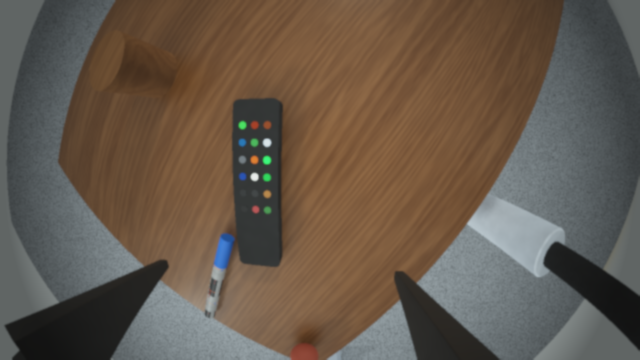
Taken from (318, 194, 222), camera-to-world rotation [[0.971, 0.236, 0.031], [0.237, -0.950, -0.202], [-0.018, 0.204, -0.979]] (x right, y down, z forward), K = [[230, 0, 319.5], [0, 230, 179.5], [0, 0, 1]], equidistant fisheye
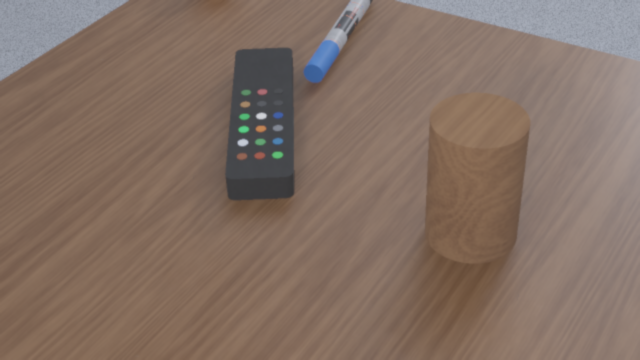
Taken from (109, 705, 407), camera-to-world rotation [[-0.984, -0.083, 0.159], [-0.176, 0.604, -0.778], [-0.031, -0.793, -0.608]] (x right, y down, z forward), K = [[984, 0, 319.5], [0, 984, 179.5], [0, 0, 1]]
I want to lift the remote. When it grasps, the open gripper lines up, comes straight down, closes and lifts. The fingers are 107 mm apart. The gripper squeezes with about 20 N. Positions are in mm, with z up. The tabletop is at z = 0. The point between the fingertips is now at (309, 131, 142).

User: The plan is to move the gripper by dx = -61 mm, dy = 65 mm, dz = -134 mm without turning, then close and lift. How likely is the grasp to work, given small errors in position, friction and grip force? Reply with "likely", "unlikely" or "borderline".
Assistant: likely
